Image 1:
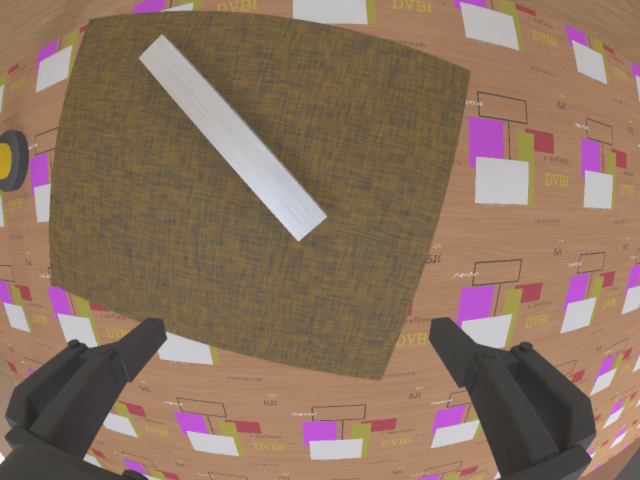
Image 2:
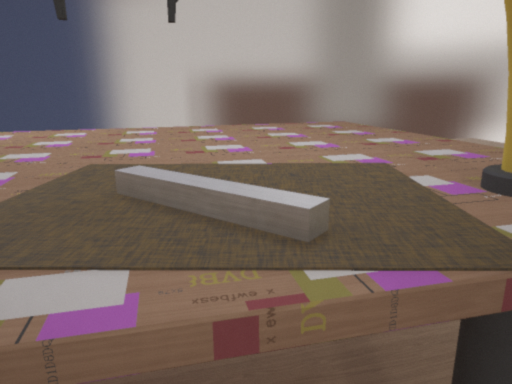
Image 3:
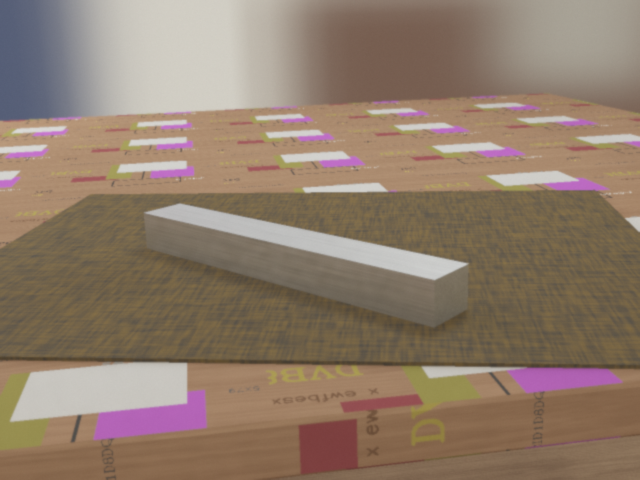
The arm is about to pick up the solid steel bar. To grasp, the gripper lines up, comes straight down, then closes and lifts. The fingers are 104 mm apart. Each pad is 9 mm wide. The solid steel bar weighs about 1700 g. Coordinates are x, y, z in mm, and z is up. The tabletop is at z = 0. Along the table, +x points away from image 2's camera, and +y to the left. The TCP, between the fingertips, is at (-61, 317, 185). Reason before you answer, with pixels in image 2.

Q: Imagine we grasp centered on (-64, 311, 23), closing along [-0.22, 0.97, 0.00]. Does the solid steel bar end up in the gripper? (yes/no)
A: Open fingertips: (89, 172) and (181, 167)
Their height above the table: 23 mm
Way in: clear.
The fingers overlap it by 4 mm from their tips.
They meet a corner or a slope.
That's too steep for friction to hold.
Answer: no
